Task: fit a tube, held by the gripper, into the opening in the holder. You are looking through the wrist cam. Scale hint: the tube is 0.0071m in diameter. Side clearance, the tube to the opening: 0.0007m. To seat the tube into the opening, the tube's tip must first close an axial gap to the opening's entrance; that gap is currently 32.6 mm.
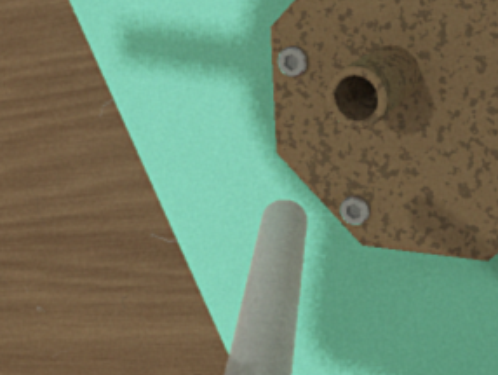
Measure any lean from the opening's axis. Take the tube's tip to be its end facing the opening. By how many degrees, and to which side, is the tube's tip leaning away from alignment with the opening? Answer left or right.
20 degrees, left

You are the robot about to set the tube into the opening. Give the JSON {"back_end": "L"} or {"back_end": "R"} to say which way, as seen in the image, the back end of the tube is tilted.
{"back_end": "R"}

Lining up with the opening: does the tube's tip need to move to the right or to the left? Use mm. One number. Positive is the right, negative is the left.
0.0

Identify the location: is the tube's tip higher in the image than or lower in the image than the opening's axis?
lower

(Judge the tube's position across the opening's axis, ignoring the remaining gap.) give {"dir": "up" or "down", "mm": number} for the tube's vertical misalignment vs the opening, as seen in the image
{"dir": "down", "mm": 11.7}
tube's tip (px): (284, 220)
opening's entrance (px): (355, 98)
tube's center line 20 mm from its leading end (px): (274, 279)
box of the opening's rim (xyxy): [333, 75, 377, 120]
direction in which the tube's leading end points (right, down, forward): [-0.01, -0.29, 0.96]
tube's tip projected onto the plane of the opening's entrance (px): (355, 159)
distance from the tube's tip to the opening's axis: 11.7 mm
